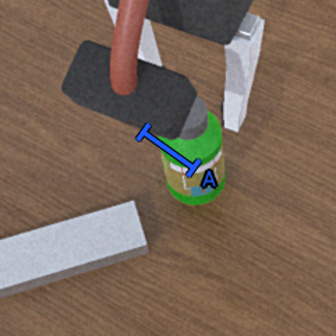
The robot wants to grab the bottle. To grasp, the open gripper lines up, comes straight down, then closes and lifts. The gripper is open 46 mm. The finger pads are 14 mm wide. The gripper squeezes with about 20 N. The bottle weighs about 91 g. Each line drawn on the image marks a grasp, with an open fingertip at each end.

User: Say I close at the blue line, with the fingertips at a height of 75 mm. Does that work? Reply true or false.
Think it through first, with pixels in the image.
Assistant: Open fingertips: (143, 132) and (193, 168)
Way in: clear.
The fingers overlap it by 3 mm from their tips.
They meet a corner or a slope.
That's too steep for friction to hold.
Answer: false
